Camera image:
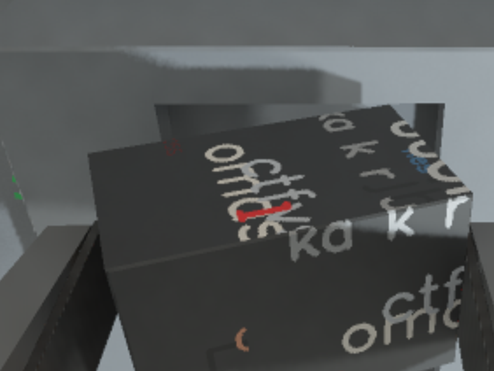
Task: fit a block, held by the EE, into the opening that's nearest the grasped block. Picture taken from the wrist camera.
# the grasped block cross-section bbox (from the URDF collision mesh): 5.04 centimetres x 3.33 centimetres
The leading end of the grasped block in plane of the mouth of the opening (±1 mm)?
No
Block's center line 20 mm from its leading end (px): [286, 275]
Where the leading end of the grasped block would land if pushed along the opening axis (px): [264, 164]
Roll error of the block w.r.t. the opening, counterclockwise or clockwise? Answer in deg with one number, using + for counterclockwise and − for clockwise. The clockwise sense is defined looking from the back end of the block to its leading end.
0
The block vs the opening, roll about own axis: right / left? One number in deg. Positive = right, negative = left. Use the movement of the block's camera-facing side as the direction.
0
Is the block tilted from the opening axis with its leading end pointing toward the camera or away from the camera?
Away
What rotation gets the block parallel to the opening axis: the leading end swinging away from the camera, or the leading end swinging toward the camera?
Toward
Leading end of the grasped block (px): [256, 212]
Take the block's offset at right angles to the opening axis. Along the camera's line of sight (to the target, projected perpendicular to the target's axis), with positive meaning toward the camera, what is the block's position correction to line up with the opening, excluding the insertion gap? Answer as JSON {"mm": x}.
{"mm": -4.0}
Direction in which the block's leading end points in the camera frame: [-0.34, -0.60, 0.72]
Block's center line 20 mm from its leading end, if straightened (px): [244, 284]
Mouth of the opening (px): [304, 188]
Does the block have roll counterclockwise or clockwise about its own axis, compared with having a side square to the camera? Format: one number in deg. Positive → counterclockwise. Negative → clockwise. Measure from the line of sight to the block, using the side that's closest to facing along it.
-16
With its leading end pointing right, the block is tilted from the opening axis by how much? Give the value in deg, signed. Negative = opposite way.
-19
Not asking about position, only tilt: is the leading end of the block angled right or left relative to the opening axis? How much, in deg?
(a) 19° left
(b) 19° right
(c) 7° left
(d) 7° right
a
